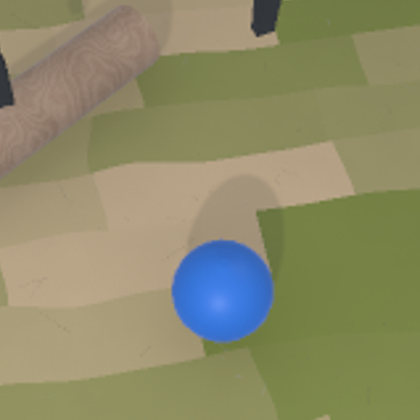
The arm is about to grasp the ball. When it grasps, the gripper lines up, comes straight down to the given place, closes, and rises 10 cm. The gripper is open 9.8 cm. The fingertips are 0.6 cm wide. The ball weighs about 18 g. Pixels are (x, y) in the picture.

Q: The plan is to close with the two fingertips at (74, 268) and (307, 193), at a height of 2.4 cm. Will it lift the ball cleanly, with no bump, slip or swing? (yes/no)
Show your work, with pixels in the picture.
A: Way in: clear.
Between the pads: nothing. They close 0.5 cm to the side of it.
Answer: no
